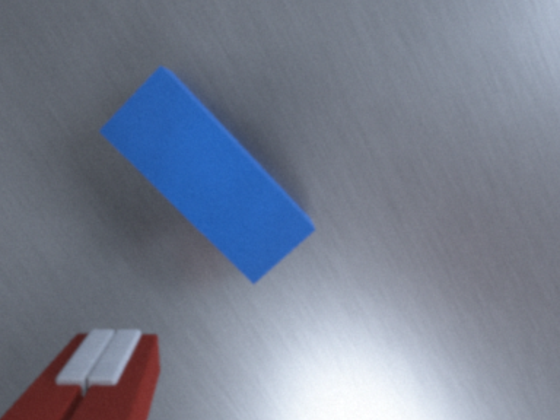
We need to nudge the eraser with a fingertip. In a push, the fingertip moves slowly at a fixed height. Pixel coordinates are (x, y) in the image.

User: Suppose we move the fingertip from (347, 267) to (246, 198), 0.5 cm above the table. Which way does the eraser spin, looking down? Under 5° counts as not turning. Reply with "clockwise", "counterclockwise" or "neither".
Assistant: neither
